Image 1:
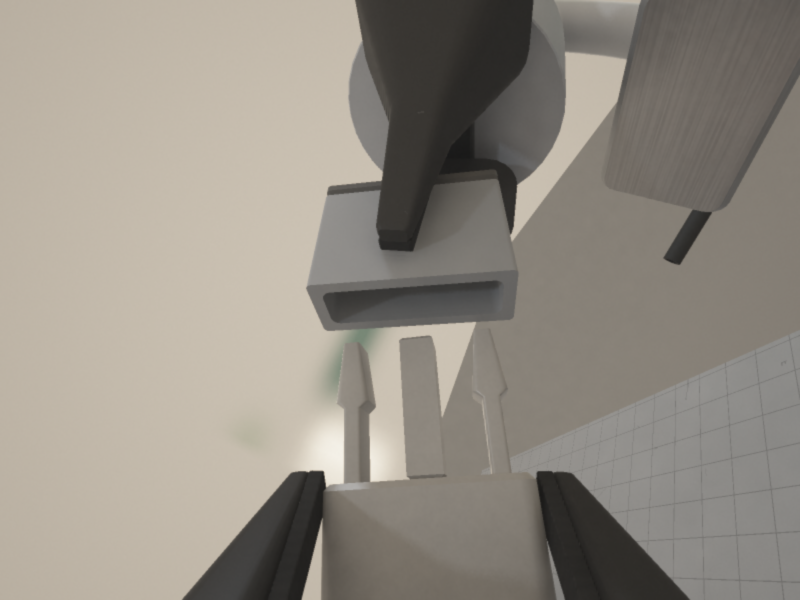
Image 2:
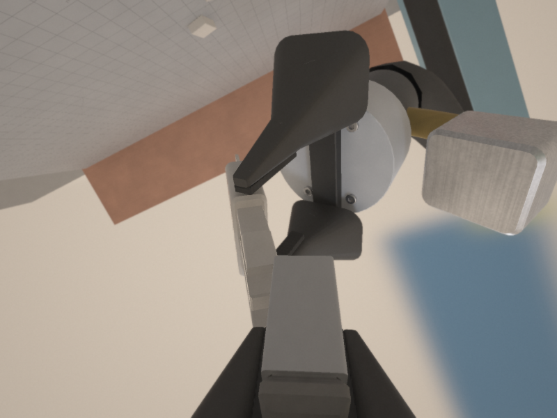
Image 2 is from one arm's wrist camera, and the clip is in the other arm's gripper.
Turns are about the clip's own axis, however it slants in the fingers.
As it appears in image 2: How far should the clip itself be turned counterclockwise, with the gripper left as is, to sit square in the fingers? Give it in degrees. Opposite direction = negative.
5.8
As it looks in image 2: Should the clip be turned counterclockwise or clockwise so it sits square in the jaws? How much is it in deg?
5.8 deg counterclockwise
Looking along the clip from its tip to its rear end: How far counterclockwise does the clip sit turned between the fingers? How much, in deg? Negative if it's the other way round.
-5.8
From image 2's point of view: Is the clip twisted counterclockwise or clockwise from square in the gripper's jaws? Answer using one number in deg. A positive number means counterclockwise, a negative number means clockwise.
-5.8
